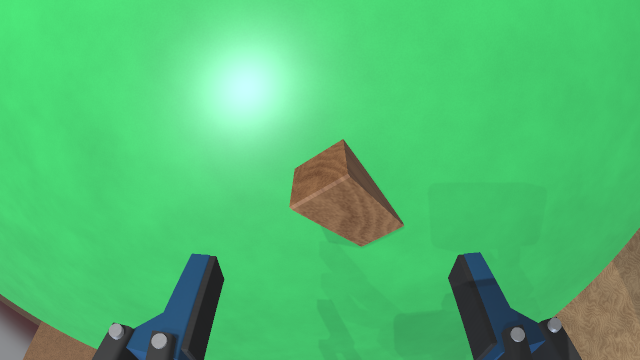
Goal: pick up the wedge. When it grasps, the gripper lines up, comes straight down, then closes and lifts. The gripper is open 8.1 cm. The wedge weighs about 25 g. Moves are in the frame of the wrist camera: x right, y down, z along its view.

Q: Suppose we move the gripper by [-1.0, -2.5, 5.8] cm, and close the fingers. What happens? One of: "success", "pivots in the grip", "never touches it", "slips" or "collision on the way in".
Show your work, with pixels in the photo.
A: Open fingertips: [235, 189] and [389, 189]
Their height above the table: 1.3 cm
Way in: clear.
The fingers overlap it by 2.0 cm from their tips.
Width at the pads: 4.3 cm
Once gripped, the pads press on it about 10° from head-on.
Weight: about 25 g
Center of mass: [345, 198], 1.1 cm horizontally from the middle of where it's gripped
The pads can hold that.
Answer: success
